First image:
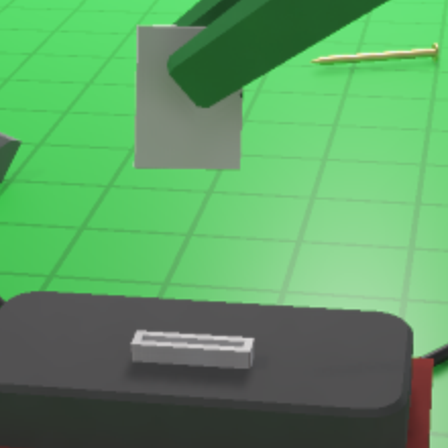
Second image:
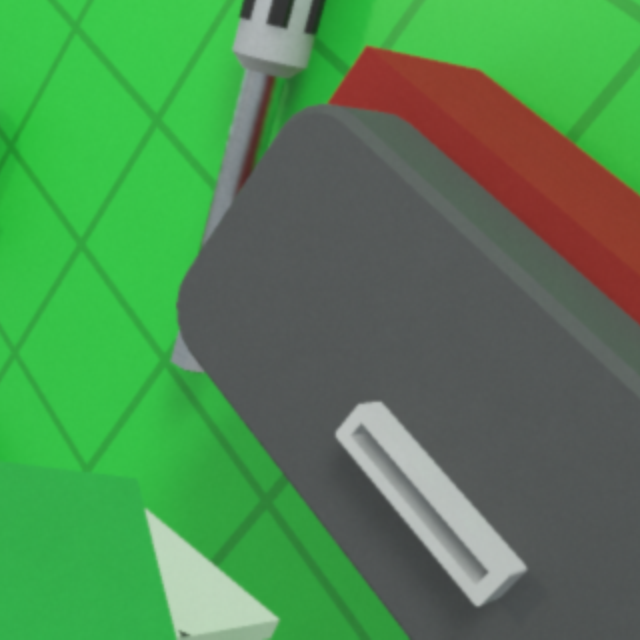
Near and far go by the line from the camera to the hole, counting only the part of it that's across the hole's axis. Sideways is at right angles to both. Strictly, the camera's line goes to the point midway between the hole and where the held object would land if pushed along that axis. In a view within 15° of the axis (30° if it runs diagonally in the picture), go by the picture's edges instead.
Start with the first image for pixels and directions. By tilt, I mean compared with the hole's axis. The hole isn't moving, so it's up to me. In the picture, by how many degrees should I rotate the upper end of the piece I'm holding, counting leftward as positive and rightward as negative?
3°
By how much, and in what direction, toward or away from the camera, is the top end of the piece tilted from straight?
12° away from the camera
